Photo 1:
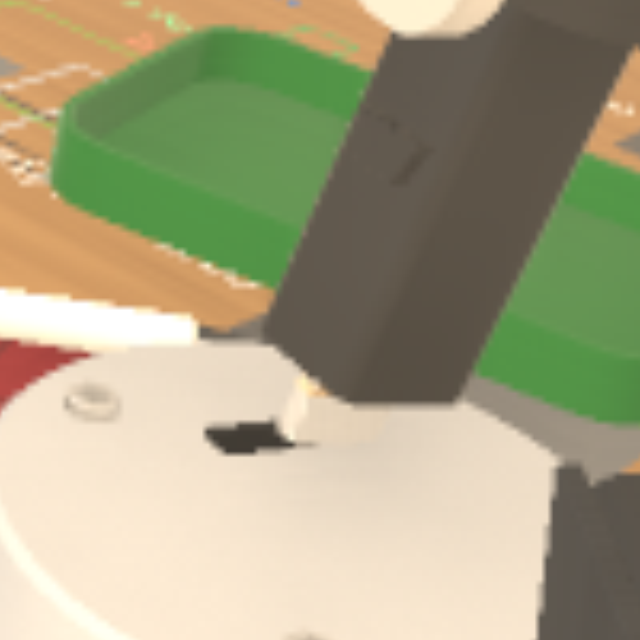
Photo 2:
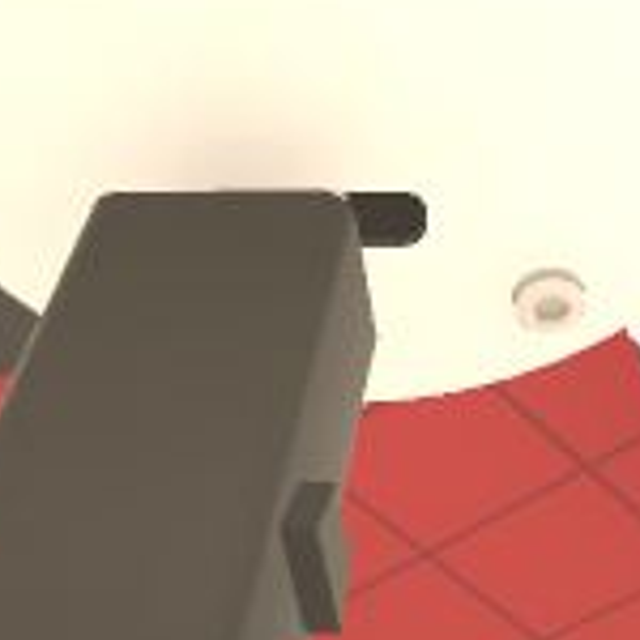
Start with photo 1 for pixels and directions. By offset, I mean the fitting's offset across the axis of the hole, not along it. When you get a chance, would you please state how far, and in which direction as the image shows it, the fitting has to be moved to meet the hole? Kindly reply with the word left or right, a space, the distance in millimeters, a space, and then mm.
left 5 mm
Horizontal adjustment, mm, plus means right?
-5 mm
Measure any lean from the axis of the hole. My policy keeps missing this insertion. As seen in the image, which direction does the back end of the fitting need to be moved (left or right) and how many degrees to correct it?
Left, 8 degrees
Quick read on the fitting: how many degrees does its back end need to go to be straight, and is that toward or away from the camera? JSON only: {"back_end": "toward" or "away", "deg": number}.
{"back_end": "toward", "deg": 6}
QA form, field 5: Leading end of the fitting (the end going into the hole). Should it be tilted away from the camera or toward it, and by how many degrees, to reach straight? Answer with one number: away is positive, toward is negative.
6°
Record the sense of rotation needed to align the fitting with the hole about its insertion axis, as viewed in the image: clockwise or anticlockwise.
clockwise
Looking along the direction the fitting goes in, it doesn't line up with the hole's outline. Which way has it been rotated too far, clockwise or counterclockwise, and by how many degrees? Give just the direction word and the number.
counterclockwise 7
